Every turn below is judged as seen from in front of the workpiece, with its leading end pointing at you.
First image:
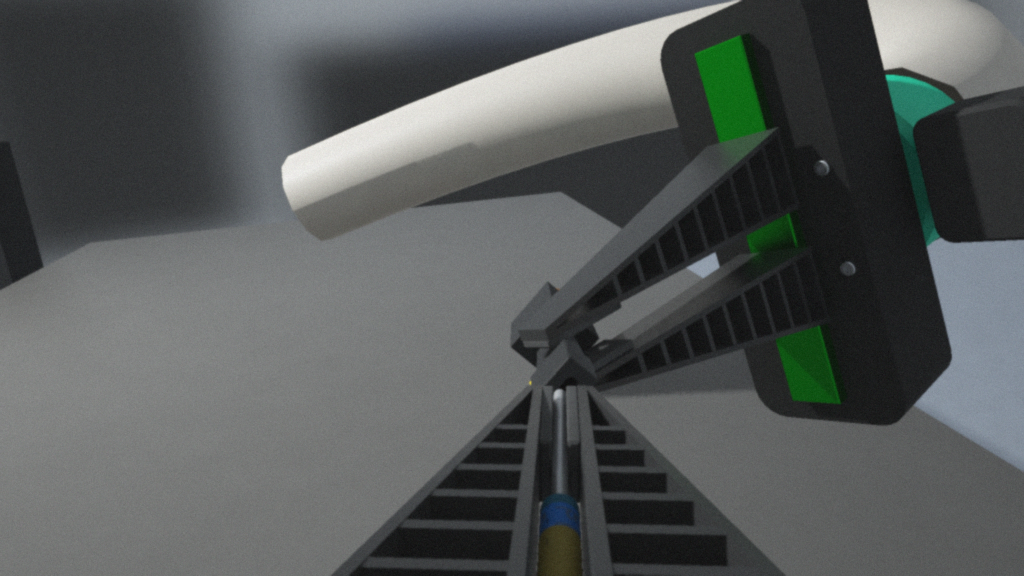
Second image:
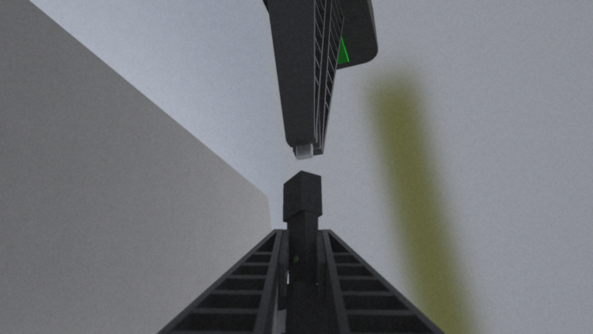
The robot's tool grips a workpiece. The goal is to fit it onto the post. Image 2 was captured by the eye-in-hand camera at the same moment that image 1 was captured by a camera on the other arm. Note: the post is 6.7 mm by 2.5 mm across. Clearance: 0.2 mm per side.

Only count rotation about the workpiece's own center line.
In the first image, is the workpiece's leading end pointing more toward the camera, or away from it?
Toward
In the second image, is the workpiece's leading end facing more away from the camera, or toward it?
Away
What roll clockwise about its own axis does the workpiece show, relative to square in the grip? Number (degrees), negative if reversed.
-31.1
